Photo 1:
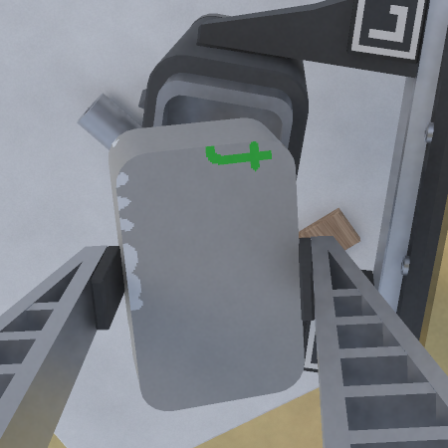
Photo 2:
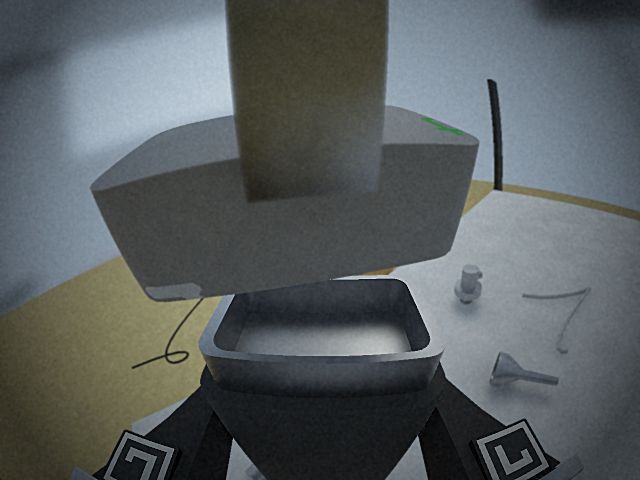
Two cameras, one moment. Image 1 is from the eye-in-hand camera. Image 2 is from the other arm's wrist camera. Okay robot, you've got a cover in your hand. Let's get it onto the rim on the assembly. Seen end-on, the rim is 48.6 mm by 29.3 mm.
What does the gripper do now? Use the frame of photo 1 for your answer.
Swing the cover's back end 14° to the left, pivoting on its leading end. Twist it 13° clockwise, as seen from its back end. Move the cover 0.47 cm nearer to the camera. Then push it straight on.

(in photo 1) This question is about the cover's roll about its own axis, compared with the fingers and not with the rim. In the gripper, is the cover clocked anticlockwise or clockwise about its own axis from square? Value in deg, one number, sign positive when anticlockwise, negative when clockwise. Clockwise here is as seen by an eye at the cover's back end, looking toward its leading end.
0
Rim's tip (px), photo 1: [212, 197]
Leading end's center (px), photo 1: [200, 247]
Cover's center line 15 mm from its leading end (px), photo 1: [213, 275]
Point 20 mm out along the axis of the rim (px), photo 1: [204, 224]
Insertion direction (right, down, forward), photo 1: [-0.04, -0.32, 0.94]
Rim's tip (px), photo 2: [321, 311]
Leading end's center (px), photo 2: [292, 220]
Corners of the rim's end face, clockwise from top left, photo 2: [235, 275], [411, 273], [452, 353], [191, 352]
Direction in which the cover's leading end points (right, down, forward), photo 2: [0.03, 0.80, 0.61]
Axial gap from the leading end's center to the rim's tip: 2.05 cm
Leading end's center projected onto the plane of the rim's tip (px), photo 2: [299, 310]
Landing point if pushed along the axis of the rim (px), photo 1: [208, 217]

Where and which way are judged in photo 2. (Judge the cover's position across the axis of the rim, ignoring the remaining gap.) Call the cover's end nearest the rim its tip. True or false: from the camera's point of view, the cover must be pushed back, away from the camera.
False

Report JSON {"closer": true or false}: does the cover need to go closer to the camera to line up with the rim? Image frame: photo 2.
{"closer": true}
